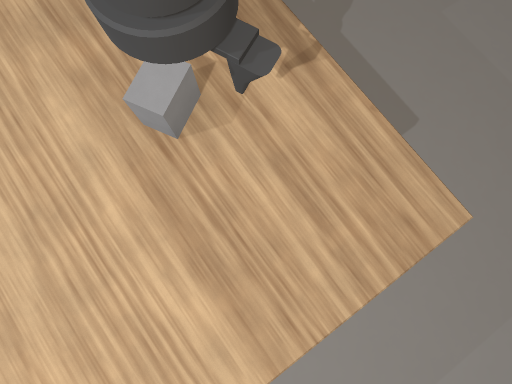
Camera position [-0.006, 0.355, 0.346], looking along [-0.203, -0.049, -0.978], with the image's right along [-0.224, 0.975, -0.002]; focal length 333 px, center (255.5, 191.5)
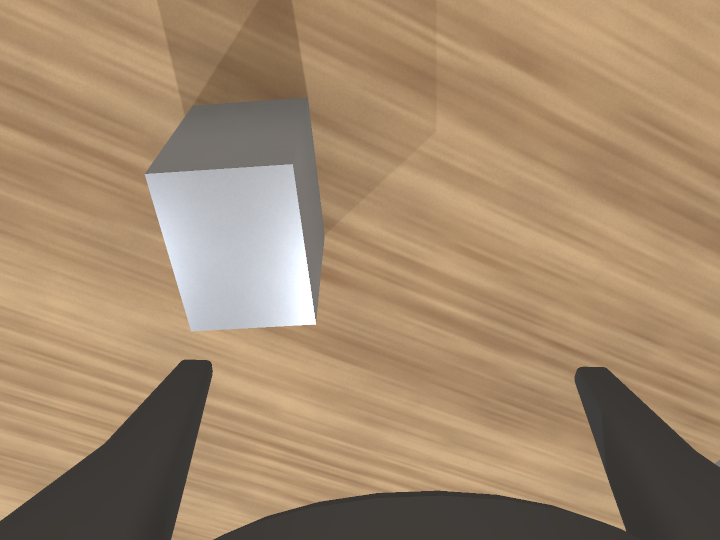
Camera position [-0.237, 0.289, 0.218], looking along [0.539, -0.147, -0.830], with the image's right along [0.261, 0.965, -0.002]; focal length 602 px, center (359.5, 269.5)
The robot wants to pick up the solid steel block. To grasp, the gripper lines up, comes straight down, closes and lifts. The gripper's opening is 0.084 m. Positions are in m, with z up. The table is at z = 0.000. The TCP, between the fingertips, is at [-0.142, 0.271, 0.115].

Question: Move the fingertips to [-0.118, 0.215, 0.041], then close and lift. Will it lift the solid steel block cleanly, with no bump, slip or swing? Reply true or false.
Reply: false
